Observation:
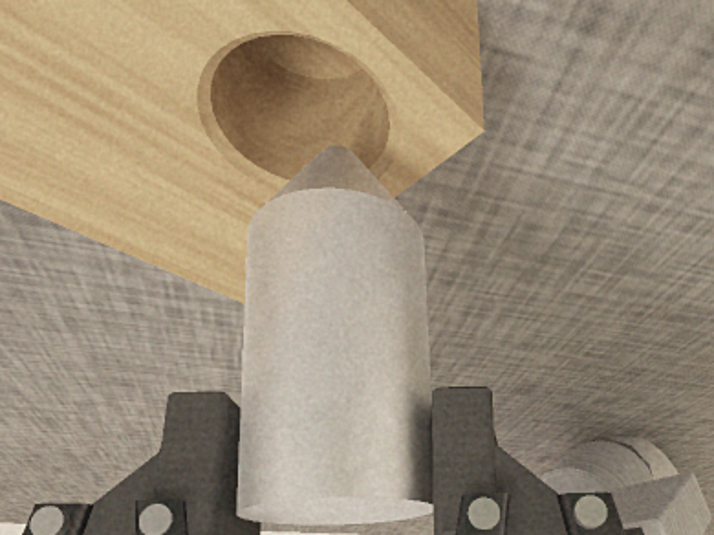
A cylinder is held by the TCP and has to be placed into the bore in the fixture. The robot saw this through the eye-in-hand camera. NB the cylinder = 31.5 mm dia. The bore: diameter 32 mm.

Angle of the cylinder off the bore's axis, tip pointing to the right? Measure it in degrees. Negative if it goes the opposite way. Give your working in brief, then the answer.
Tip at [338, 158]
50 mm back along its center line: [339, 407]
If it were straight, that would be at [325, 398]
The difference has a component of 14.9 px to the right
At about 6.12 px/mm, that's 14.9 / 6.12 = 2.4 mm
Its tail end leans asin(2.4 / 50) = 3° that way, so its tip points to the left
=> -3
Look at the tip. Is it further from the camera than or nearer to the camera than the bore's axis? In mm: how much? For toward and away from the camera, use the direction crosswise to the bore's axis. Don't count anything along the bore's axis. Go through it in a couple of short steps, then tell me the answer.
Tip at [338, 158], bore at [302, 128]
Gap along the axis ≈ 2.1 mm
Pushed straight in, it lands at [338, 149]
Its miss has a component of 15.0 px further from the camera
Scale that way ≈ 4.24 px/mm
Offset = 15.0 / 4.24 = 3.5 mm
=> 3.5 mm further
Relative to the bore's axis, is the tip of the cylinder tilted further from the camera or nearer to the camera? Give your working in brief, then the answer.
Tip at [338, 158]
50 mm back along its center line: [339, 407]
If it were straight, that would be at [325, 398]
The difference has a component of 9.1 px further from the camera
At about 2.36 px/mm, that's 9.1 / 2.36 = 3.9 mm
Its tail end leans asin(3.9 / 50) = 4° that way, so its tip points nearer to the camera
=> nearer
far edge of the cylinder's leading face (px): [336, 170]
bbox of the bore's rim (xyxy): [209, 44, 389, 191]
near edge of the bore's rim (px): [304, 46]
